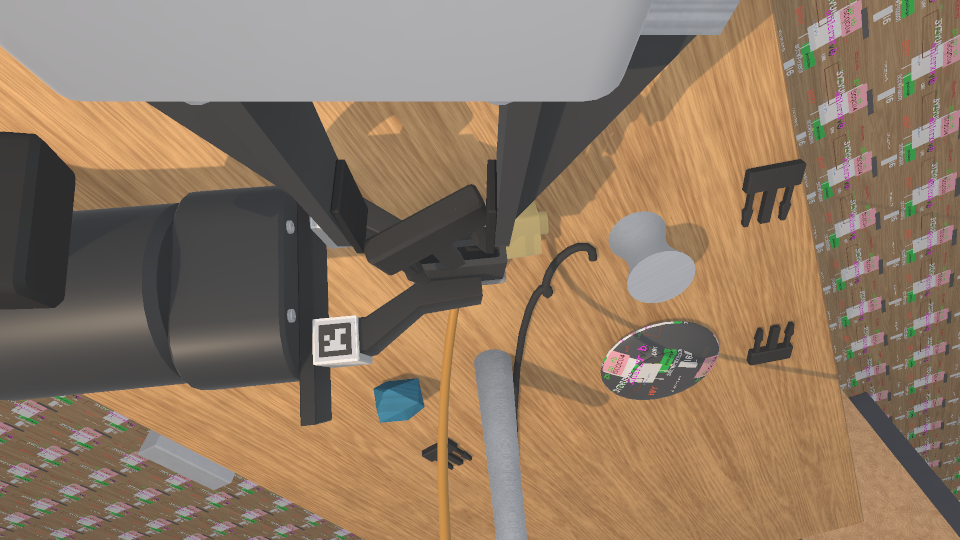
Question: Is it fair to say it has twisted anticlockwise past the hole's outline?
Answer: Yes
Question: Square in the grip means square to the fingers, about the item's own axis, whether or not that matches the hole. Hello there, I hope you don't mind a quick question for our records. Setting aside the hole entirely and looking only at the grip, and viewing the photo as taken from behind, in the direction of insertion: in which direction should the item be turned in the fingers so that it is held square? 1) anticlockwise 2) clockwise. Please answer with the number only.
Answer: 2
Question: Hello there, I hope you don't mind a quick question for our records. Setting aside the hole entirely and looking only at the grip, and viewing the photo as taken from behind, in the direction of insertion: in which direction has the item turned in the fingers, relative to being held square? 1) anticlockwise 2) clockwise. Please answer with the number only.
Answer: 1
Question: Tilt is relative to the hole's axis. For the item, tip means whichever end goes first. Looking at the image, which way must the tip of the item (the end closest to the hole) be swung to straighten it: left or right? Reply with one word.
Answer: left
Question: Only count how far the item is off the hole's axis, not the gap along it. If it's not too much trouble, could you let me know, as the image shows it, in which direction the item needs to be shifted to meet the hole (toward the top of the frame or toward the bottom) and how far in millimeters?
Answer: Toward the top of the frame, 5.8 mm
